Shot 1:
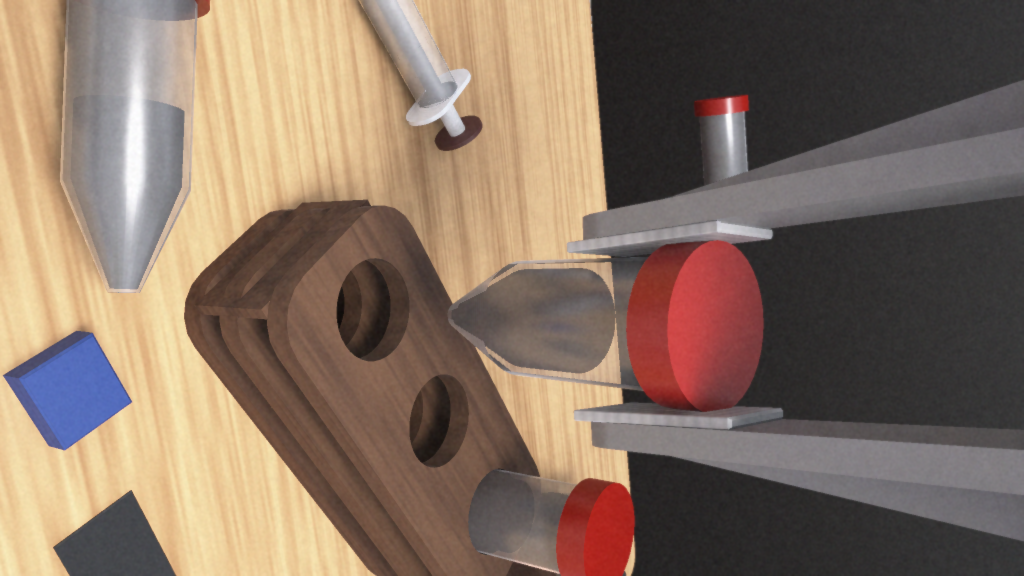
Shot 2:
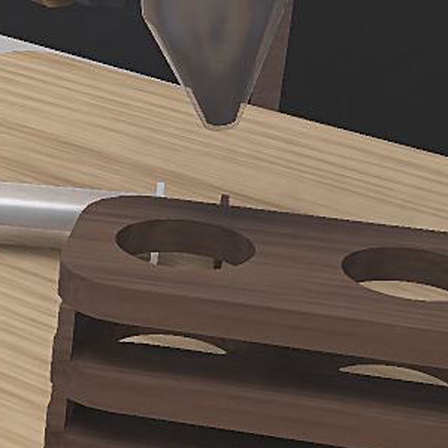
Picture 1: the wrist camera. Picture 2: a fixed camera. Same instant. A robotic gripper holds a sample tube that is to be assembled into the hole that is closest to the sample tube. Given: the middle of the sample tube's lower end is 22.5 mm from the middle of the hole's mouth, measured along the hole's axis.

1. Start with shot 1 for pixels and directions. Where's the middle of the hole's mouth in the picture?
(374, 309)
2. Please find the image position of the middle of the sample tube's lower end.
(457, 315)
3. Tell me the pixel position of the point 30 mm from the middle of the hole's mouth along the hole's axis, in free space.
(470, 315)
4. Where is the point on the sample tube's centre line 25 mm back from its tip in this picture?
(531, 318)
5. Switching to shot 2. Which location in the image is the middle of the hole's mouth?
(185, 243)
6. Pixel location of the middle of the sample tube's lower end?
(221, 123)
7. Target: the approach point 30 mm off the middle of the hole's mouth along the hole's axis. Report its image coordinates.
(204, 86)
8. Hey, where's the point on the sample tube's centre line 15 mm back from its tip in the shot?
(216, 46)
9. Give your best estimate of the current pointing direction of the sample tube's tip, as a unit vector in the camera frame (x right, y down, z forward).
[0.16, 0.83, 0.53]
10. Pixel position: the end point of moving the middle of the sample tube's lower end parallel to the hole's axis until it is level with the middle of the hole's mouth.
(206, 239)
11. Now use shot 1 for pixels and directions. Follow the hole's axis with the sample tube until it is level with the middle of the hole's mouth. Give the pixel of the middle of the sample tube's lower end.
(388, 310)
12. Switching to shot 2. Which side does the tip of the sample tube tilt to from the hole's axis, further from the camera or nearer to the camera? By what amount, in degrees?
8 degrees further
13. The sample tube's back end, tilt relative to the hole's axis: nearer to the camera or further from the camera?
nearer
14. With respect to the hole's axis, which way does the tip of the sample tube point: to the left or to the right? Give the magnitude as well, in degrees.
10 degrees right
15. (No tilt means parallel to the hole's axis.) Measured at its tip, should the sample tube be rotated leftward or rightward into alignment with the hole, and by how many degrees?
Leftward, 10°
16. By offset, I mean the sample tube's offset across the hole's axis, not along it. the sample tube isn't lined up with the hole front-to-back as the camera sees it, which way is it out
back, away from the camera
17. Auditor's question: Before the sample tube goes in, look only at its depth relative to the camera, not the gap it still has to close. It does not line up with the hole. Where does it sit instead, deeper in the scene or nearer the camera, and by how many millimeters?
Deeper in the scene, 3.3 mm
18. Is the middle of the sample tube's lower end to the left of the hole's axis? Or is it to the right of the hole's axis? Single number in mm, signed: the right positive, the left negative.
3.8
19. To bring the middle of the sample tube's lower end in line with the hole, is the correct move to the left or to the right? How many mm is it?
3.8 mm left
